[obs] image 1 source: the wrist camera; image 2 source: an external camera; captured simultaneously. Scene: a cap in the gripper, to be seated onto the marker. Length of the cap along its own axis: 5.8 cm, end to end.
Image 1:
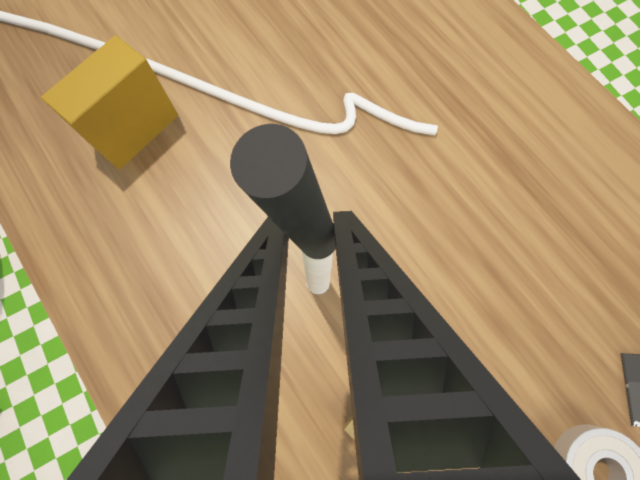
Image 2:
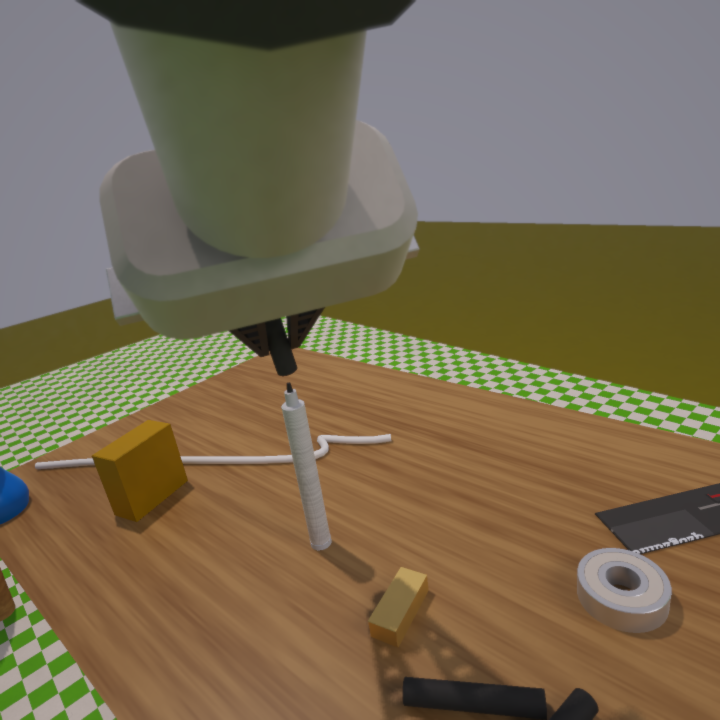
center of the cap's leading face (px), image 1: (318, 240)
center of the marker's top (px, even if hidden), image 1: (316, 218)
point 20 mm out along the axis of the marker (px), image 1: (316, 192)
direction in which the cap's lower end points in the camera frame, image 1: [0.12, 0.19, 0.98]
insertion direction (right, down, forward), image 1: [0.00, 0.28, 0.96]
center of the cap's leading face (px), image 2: (287, 370)
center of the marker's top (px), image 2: (288, 383)
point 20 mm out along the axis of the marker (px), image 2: (281, 348)
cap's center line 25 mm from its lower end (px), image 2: (272, 327)
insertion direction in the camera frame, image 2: [0.13, 0.91, 0.38]
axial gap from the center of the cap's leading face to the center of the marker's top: 11.2 mm
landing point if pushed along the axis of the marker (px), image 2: (291, 390)
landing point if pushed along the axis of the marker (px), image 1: (318, 250)
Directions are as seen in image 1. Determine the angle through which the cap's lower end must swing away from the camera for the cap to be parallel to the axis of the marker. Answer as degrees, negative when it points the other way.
-5.1
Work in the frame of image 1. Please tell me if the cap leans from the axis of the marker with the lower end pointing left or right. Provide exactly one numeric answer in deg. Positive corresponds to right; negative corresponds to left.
6.7
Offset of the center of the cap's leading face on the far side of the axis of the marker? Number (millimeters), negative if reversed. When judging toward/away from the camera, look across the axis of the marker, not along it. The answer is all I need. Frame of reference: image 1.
-10.2
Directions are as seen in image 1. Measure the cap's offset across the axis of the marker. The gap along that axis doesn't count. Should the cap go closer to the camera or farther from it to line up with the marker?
Farther
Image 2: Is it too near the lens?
Yes
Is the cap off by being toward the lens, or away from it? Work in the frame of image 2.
Toward the lens, 10.1 mm.
